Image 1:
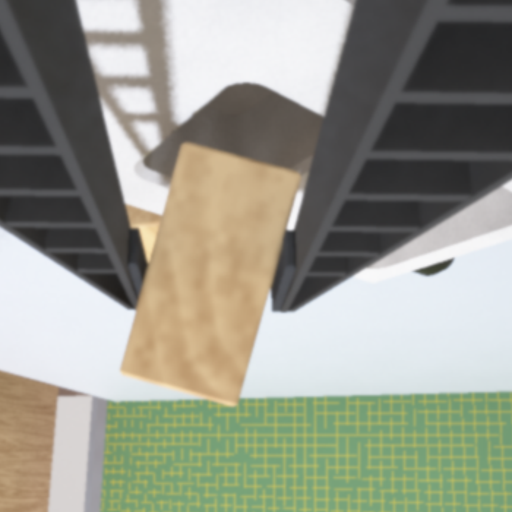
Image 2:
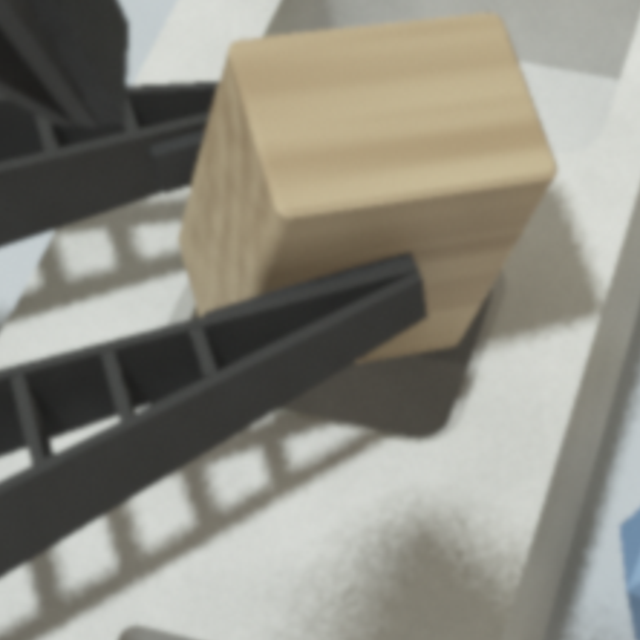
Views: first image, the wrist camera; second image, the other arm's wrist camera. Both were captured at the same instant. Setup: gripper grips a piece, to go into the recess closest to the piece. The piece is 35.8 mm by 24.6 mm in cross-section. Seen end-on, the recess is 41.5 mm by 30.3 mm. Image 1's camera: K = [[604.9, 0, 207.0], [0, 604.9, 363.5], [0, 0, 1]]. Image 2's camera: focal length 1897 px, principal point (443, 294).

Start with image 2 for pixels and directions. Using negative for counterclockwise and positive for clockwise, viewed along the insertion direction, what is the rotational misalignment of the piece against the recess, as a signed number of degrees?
-35°

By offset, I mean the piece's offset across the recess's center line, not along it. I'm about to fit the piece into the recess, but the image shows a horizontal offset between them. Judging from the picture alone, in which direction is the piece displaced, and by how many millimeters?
Left, 1 mm.

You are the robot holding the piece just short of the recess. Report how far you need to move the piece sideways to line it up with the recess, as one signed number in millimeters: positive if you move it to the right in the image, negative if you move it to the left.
+1 mm

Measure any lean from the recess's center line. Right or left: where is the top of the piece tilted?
right

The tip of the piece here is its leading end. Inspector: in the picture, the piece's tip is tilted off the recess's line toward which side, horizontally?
Left

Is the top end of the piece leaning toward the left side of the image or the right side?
Right side

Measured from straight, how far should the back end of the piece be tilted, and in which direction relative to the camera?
12°, away from the camera
